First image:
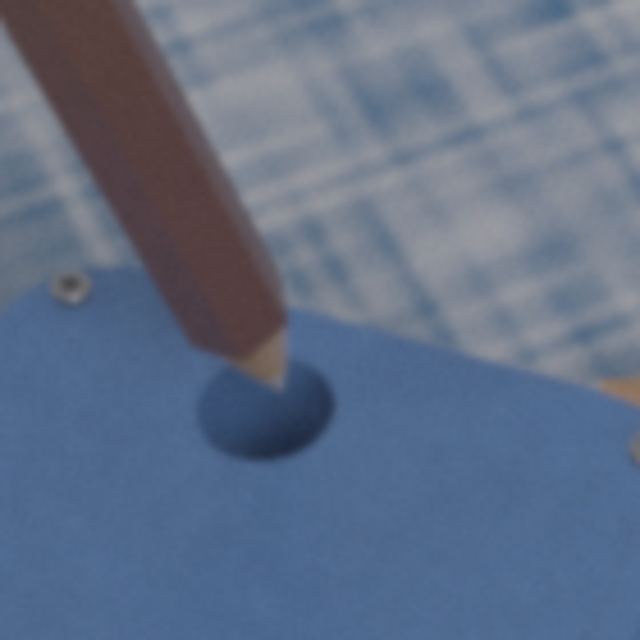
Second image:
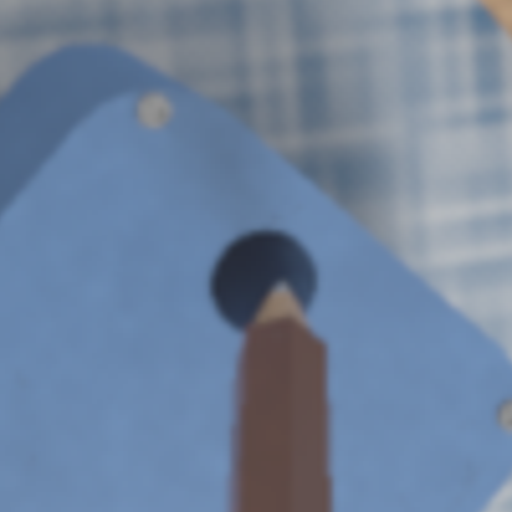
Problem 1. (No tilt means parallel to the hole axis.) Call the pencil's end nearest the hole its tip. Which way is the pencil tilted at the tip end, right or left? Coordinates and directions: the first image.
Right
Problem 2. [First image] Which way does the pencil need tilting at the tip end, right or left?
Left
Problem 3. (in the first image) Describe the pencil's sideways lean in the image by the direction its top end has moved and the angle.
Left, 11°
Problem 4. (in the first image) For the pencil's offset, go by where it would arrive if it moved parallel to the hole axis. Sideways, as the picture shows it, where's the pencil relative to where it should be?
Too far right
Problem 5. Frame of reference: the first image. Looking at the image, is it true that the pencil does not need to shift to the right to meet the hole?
Yes
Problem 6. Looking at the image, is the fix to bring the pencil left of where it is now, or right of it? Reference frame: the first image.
The fix is to bring it left.
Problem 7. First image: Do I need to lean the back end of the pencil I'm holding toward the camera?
No.
